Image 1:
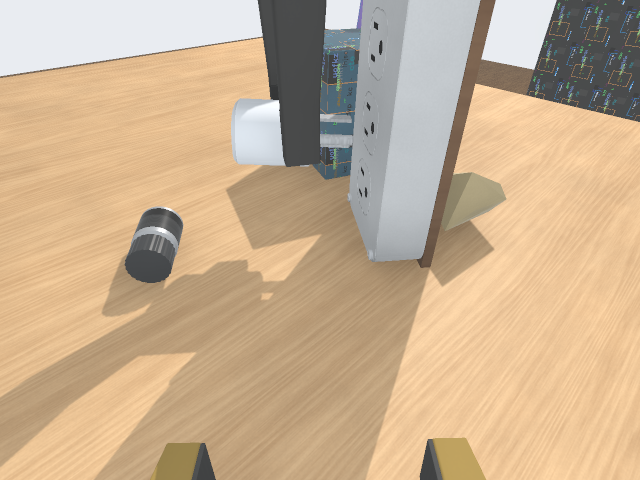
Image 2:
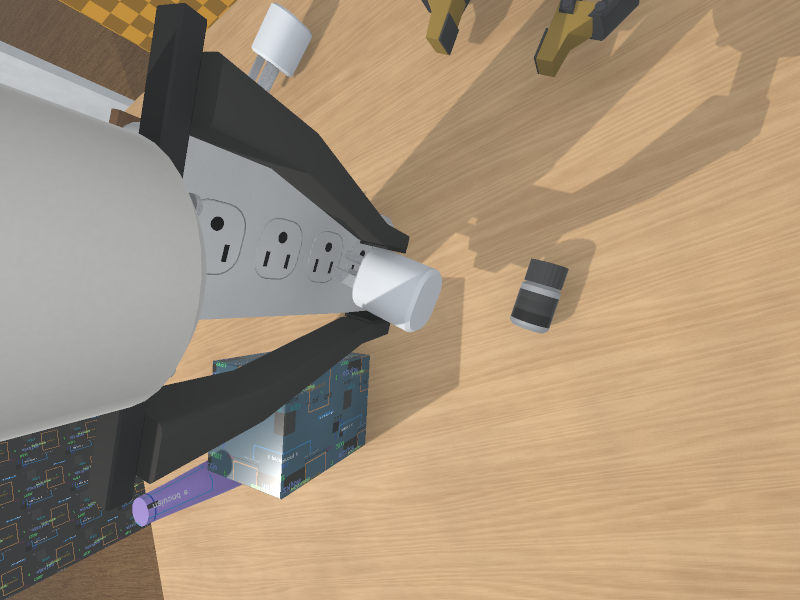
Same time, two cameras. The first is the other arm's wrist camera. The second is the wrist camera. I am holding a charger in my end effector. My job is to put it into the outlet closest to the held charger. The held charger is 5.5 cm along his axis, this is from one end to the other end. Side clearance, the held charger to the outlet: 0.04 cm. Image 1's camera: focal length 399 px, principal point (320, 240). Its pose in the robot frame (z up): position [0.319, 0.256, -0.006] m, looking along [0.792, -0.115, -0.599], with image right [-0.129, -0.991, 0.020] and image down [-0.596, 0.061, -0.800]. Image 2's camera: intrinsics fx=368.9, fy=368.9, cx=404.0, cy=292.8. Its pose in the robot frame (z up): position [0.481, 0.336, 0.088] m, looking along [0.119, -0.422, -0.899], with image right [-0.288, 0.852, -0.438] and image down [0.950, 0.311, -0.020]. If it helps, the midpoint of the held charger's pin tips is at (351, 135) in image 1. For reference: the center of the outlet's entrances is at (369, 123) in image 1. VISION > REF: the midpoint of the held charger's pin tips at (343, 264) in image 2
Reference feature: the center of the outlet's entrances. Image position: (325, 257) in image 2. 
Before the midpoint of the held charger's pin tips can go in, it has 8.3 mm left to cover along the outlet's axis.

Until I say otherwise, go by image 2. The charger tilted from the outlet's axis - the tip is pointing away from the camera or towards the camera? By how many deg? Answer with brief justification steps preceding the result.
If it were straight, the charger would be seen about 55° from end-on
It's seen about 53° from end-on
Its tail end leans 55 - 53 = 2° towards the camera, so its tip points away from the camera
Answer: Away, 2°
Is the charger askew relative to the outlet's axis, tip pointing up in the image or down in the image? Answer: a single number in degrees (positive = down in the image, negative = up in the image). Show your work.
Tip at (343, 264)
50 mm back along its center line: (418, 298)
If it were straight, that would be at (422, 291)
The difference has a component of 7.8 px down in the image
At about 2.01 px/mm, that's 7.8 / 2.01 = 3.9 mm
Its tail end leans asin(3.9 / 50) = 4° that way, so its tip points up in the image
Answer: -4
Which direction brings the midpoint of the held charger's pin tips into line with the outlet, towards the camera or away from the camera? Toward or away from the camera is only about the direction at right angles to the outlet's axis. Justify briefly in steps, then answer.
Image 2: tip at (343, 264), outlet at (325, 257)
Image 1: tip at (351, 135), outlet at (369, 123)
Let g be the gap along the axis, d the offset away from image 2's camera, and s the offset downward in image 2
s ≈ 0.0 mm
In image 2 it looks 10.3 mm out along the axis: 0.79 g + 0.62 d = 10.3
In image 1 it looks 5.5 mm across the axis (down is positive): 0.89 d - 0.46 s = 5.5
Solving: g = 8.2 mm, d = 6.2 mm
Answer: Towards
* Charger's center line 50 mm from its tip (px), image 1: (246, 131)
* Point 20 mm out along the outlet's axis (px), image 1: (327, 124)
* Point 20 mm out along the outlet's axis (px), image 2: (354, 267)
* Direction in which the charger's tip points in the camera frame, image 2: [-0.81, -0.38, 0.45]
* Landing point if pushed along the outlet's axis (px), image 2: (332, 259)
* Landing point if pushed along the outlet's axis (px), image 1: (368, 135)
